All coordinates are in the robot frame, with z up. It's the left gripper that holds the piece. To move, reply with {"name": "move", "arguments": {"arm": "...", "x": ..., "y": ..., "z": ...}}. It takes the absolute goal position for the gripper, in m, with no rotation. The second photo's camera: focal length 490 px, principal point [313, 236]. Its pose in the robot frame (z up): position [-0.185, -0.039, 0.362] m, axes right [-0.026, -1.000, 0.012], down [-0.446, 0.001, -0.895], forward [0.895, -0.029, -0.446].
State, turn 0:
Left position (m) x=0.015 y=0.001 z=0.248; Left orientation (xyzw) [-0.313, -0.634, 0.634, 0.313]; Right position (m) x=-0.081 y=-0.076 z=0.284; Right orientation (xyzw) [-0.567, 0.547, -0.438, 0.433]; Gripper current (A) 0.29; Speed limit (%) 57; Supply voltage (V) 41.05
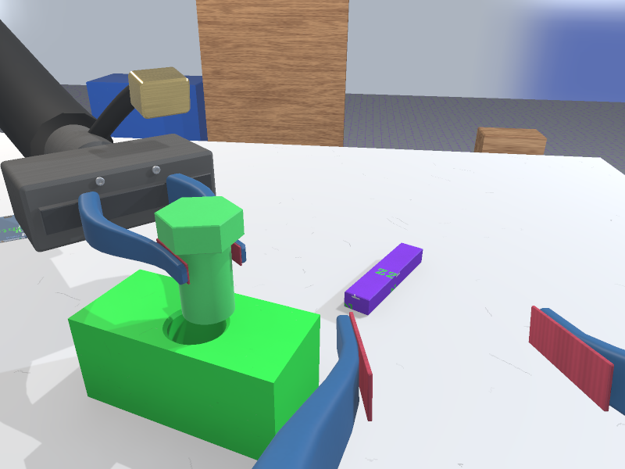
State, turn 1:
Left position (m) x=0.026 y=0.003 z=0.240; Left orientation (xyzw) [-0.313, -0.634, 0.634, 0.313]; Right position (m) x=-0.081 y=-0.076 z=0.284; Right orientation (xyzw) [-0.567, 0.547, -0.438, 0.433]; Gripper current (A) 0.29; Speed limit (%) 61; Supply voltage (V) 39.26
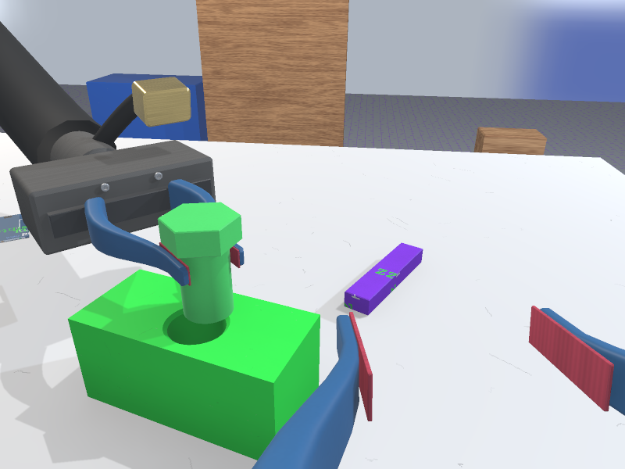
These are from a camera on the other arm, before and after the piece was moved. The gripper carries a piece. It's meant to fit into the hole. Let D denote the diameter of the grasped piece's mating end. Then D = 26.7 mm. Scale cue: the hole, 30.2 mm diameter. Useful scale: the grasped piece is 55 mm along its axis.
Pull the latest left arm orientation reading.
[-0.313, -0.634, 0.634, 0.313]
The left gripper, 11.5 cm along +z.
{"name": "move", "arguments": {"arm": "left", "x": 0.026, "y": 0.003, "z": 0.355}}
